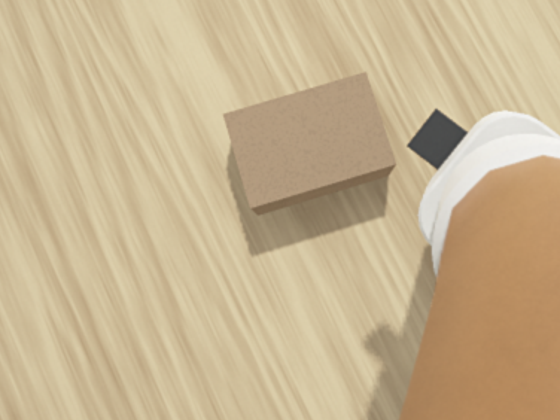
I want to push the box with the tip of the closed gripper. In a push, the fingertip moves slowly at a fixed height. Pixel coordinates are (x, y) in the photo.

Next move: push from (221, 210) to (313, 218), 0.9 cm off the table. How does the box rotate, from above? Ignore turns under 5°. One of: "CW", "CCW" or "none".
CCW
